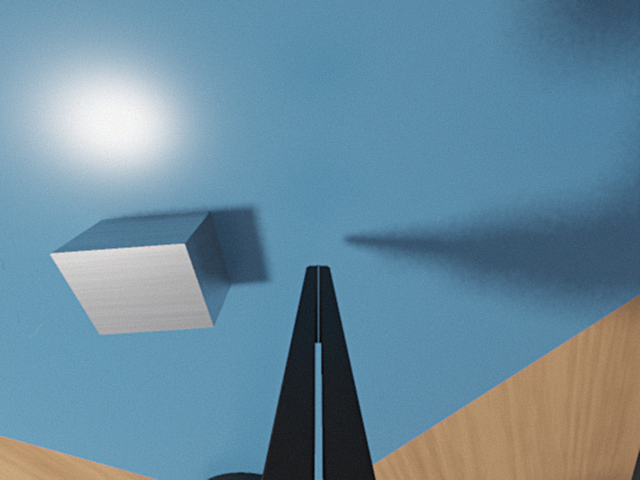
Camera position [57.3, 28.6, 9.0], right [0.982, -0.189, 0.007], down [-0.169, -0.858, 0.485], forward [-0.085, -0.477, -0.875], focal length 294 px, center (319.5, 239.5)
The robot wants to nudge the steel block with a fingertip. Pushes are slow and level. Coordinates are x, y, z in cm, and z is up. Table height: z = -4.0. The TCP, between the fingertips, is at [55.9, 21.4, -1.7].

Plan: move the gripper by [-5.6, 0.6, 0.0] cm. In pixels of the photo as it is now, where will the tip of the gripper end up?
[192, 277]

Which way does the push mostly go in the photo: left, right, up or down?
left

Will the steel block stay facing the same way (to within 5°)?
Yes

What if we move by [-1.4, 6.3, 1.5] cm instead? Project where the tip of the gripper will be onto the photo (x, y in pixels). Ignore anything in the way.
[231, 132]

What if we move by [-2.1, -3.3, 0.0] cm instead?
[290, 328]
